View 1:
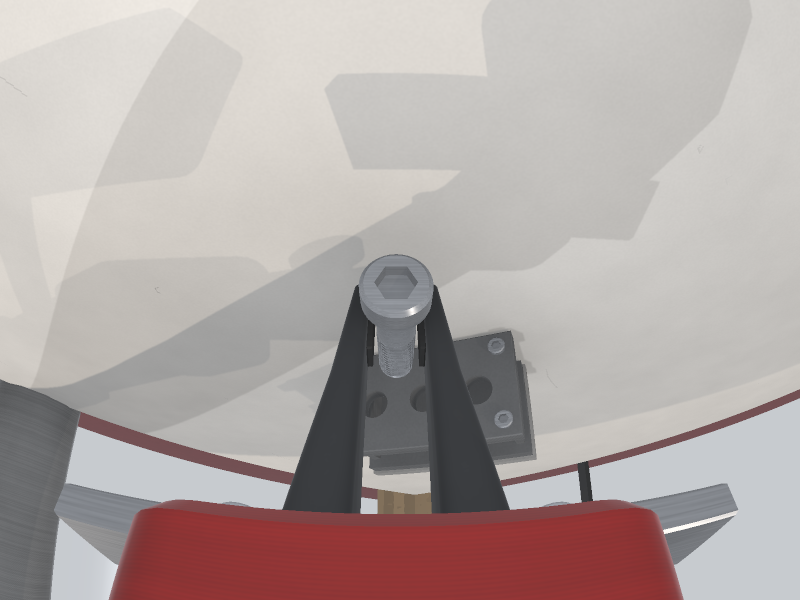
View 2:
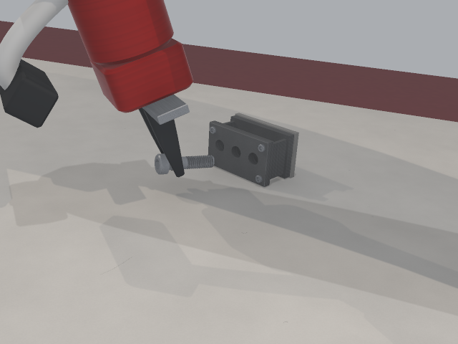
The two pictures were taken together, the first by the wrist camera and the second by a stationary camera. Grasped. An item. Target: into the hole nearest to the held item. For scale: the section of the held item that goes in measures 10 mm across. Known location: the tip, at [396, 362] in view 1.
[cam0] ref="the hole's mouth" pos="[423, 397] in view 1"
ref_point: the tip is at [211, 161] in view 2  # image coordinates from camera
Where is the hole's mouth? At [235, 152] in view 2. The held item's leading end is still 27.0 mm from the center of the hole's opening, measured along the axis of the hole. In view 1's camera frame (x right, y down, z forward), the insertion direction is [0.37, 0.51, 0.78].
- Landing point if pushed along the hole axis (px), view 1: [425, 393]
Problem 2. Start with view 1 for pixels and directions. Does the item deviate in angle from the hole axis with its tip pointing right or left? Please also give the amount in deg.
22° left
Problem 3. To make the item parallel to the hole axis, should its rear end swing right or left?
Left
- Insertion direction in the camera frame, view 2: [0.69, -0.24, 0.69]
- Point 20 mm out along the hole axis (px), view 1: [403, 376]
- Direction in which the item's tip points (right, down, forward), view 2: [0.90, -0.06, 0.43]
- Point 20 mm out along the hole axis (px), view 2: [218, 157]
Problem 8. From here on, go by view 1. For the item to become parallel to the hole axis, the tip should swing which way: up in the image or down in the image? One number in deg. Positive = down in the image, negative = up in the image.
+4
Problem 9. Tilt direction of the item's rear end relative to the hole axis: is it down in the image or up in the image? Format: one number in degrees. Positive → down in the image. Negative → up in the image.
+4
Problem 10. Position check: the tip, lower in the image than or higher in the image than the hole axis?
Higher
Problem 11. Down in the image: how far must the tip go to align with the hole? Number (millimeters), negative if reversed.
+1.4
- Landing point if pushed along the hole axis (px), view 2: [235, 153]
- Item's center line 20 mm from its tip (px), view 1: [396, 333]
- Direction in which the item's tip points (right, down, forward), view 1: [0.00, 0.49, 0.87]
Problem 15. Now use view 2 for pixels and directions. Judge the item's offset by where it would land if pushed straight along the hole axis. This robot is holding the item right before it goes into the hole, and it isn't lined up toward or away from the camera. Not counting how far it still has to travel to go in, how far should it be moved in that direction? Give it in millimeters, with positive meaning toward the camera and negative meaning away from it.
+1.1 mm
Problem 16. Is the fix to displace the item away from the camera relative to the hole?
No
